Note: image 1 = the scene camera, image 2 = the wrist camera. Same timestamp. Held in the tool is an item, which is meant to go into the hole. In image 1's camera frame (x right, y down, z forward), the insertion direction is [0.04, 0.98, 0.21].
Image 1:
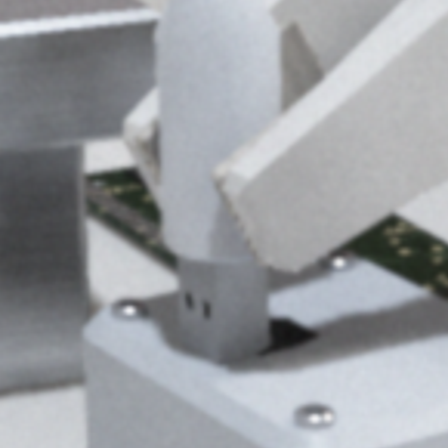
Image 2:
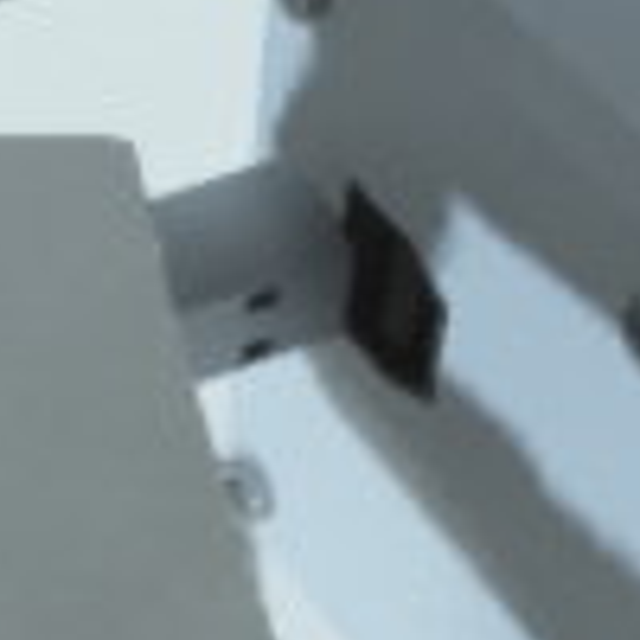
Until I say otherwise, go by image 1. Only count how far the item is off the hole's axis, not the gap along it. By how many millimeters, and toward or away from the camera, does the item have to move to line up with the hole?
4.7 mm away from the camera.

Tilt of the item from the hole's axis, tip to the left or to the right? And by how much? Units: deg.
right, 1 degree

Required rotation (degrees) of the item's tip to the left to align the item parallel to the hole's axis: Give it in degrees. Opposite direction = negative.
1

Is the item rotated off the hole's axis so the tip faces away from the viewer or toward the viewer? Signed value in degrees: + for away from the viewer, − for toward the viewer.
-1

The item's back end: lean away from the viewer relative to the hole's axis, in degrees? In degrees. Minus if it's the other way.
1
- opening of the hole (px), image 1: [269, 334]
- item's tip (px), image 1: [228, 348]
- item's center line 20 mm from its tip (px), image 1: [221, 173]
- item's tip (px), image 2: [315, 252]
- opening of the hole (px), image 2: [389, 302]
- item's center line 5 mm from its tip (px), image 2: [234, 279]
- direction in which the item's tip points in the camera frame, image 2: [0.89, -0.32, 0.33]
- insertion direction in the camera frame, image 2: [0.89, -0.33, 0.32]
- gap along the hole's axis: 0.2 mm
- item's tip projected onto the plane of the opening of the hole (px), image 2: [318, 250]
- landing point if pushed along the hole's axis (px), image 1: [228, 350]

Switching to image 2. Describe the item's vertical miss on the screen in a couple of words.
Too far up

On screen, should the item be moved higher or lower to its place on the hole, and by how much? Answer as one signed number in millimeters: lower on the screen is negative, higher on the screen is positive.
-3.8 mm

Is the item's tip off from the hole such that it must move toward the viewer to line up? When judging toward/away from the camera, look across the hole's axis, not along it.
yes

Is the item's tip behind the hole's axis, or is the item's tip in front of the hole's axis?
behind
